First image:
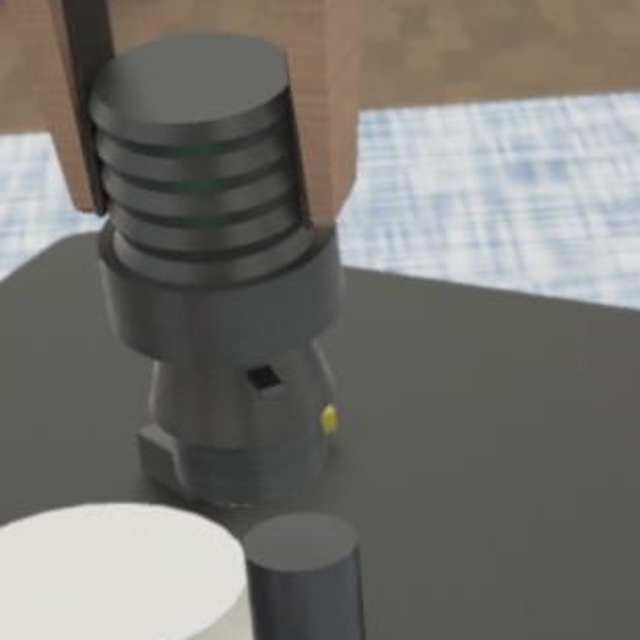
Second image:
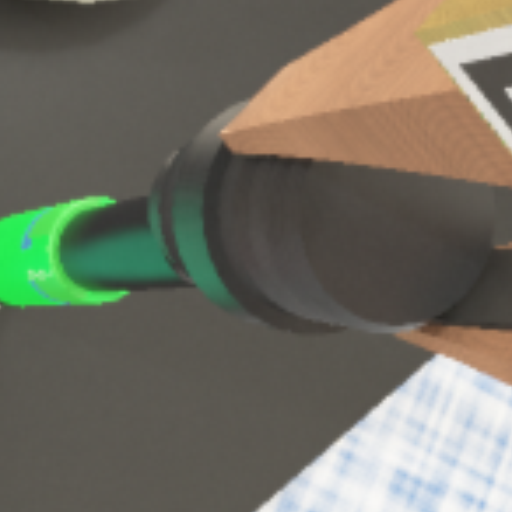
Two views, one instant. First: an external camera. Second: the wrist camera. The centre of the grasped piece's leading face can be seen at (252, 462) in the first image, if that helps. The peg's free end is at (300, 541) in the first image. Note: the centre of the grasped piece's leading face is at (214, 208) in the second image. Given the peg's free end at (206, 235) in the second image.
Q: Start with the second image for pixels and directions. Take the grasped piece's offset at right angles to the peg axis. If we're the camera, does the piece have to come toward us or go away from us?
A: away from us
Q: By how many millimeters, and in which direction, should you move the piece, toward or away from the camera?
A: 3.8 mm away from the camera
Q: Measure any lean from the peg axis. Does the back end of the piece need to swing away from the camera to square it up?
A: Yes
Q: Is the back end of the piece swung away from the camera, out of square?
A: No
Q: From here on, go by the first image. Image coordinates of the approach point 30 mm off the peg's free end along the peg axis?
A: (281, 337)
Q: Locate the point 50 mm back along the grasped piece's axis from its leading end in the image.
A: (200, 116)
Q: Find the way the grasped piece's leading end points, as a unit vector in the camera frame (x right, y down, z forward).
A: [0.04, 0.78, 0.63]
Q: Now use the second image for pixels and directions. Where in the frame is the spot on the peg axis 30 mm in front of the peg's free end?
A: (304, 221)
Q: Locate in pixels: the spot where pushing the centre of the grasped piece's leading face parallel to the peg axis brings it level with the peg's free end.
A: (179, 214)
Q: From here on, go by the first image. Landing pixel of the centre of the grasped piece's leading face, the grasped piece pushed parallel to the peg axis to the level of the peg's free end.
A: (260, 542)
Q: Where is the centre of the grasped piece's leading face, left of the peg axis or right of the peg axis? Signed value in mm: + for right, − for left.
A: -5.2
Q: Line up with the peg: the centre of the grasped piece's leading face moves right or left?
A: Right
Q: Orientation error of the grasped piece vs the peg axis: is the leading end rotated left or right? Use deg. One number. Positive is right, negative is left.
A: 2
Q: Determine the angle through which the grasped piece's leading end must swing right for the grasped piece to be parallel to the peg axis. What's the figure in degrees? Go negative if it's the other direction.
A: -2
